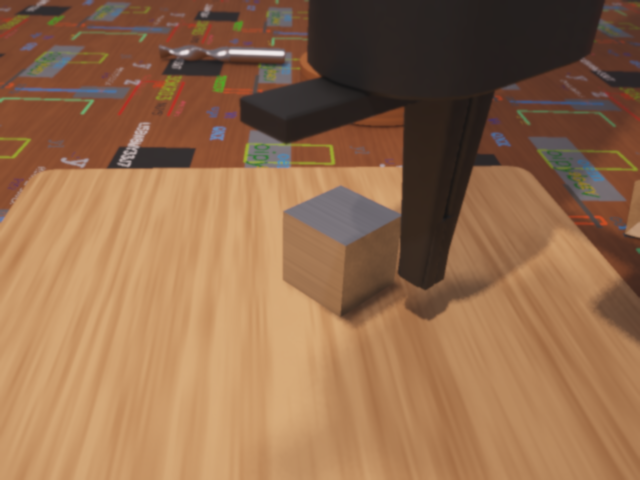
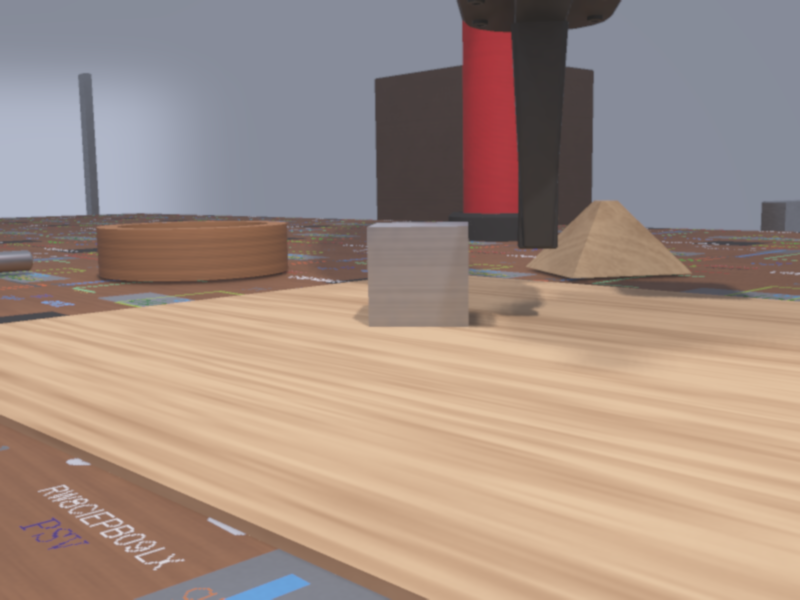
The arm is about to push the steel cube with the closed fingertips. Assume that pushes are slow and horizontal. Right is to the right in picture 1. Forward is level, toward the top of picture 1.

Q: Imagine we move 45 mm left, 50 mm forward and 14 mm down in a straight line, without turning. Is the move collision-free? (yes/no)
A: no
